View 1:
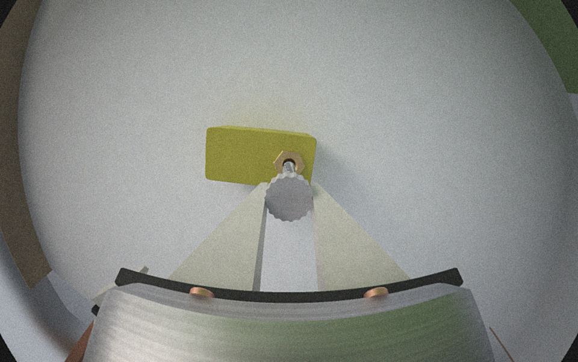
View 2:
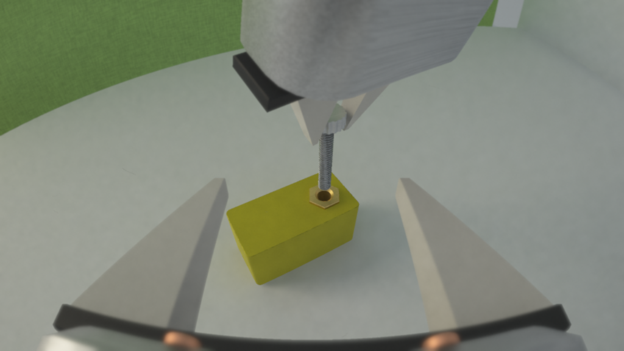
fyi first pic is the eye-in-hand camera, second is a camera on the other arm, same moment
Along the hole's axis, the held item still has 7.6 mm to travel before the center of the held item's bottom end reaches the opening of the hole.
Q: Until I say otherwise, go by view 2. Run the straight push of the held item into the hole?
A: Yes. It's lined up and straight, so guide it straight in.
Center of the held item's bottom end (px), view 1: [289, 167]
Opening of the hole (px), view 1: [289, 165]
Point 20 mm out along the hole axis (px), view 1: [289, 172]
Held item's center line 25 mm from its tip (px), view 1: [289, 178]
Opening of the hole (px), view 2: [324, 194]
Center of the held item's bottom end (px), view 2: [324, 186]
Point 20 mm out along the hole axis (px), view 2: [325, 172]
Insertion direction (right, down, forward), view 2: [0.00, 0.70, 0.71]
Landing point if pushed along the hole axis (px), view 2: [324, 194]
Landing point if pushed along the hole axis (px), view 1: [289, 164]
